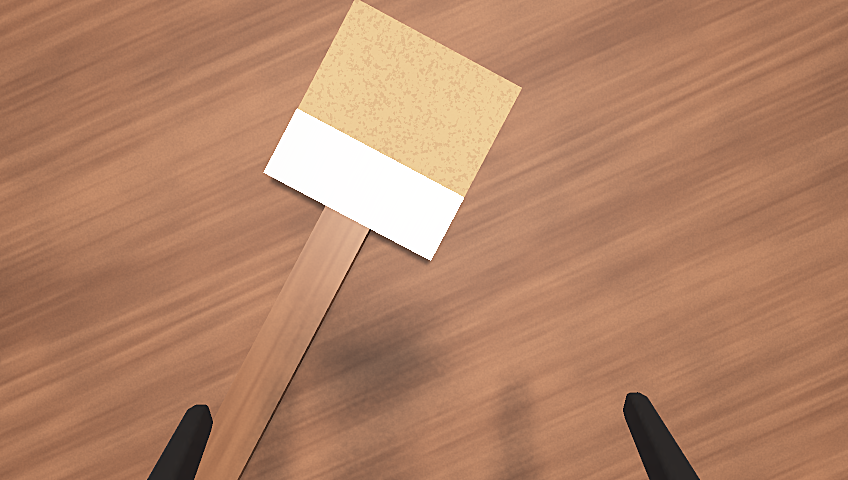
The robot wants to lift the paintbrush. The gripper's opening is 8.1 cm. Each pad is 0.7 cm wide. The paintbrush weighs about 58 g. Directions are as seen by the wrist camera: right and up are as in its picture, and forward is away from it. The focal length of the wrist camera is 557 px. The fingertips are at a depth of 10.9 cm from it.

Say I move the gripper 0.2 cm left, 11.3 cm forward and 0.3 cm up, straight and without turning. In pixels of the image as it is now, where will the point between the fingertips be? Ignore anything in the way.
(416, 314)

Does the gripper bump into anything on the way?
Yes.
